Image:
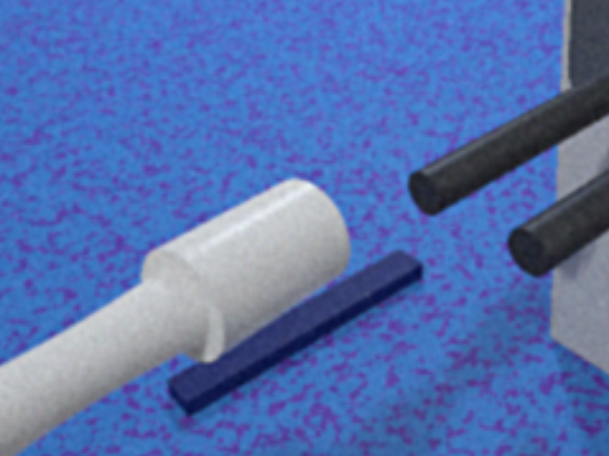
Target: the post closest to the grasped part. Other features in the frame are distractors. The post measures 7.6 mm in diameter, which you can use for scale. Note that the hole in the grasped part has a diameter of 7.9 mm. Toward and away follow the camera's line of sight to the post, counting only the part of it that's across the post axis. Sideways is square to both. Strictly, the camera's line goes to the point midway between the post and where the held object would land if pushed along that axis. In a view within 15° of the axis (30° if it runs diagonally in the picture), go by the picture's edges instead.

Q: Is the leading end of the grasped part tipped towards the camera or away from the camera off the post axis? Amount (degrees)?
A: away, 11°
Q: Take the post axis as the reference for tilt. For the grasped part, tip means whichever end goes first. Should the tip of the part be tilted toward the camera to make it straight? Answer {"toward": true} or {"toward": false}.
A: {"toward": true}
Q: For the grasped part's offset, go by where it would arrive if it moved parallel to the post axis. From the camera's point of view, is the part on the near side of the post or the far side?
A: The far side.
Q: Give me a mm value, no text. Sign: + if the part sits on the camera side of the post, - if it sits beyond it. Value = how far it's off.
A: -3.9
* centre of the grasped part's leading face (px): (310, 229)
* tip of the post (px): (424, 194)
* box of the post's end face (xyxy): [407, 171, 441, 216]
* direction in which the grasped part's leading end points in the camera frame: [0.63, -0.32, 0.71]
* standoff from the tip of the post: 0.0179 m
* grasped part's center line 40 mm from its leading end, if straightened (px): (48, 369)
